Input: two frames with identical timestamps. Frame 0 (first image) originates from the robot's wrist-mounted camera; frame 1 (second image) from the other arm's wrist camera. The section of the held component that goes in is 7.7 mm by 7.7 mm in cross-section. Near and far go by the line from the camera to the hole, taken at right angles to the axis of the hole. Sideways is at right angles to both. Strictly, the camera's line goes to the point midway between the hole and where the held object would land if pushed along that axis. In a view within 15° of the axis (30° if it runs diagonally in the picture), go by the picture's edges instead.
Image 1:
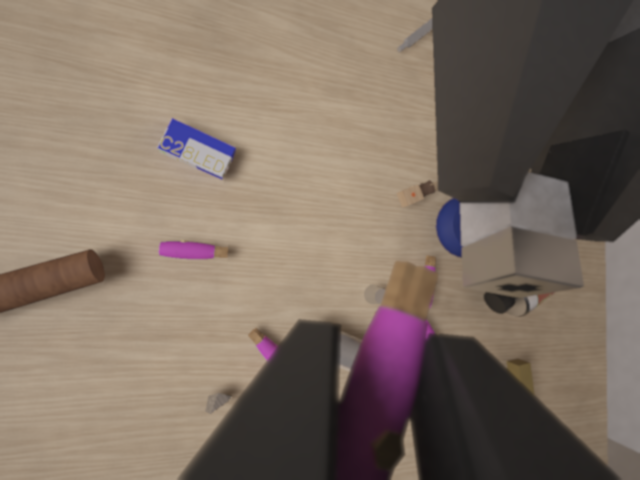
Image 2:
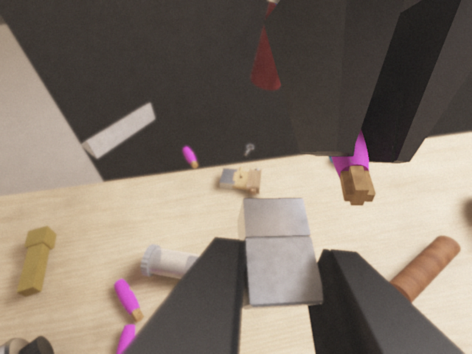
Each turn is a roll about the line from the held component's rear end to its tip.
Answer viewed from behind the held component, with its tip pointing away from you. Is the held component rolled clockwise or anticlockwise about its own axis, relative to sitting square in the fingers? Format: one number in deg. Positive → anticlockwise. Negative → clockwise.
-27

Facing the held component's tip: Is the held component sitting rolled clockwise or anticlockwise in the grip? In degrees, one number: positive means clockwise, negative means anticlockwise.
-27

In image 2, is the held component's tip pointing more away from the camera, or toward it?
Toward
